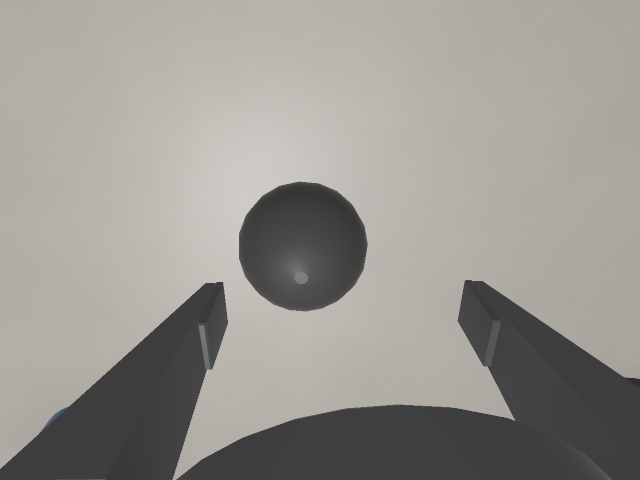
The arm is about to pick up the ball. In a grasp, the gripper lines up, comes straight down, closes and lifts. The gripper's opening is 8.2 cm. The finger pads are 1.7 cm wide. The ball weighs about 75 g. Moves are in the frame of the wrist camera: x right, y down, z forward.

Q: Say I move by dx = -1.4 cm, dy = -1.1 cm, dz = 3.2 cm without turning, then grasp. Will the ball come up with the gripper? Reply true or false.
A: false

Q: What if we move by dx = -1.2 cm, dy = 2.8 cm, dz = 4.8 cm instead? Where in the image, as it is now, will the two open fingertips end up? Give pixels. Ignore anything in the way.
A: [224, 343] and [397, 342]

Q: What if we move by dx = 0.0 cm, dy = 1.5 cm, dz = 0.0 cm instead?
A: [226, 345] and [460, 343]
